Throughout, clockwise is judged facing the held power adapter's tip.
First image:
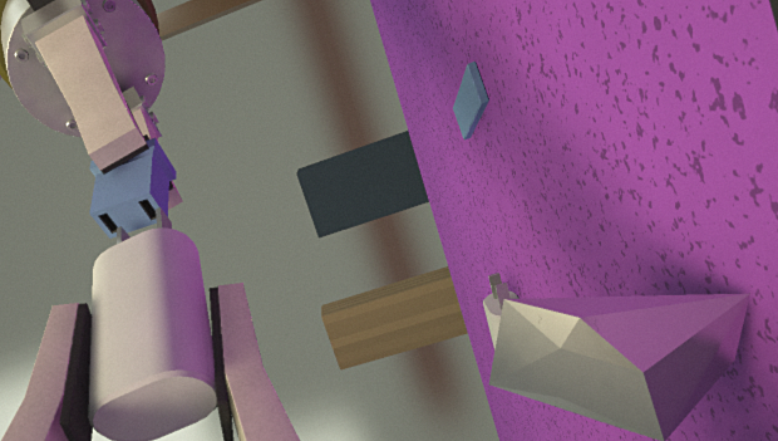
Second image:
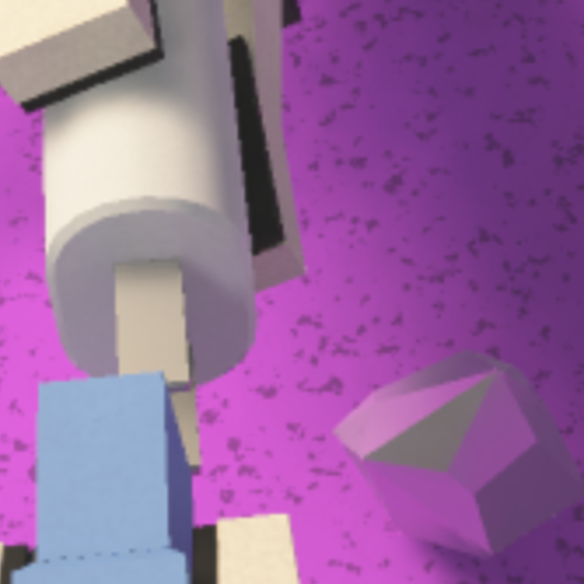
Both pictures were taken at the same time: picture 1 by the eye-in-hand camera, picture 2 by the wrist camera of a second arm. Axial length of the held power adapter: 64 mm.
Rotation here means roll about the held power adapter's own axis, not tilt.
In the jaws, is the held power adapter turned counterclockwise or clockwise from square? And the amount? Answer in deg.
20.6° clockwise
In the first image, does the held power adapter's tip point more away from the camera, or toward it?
away
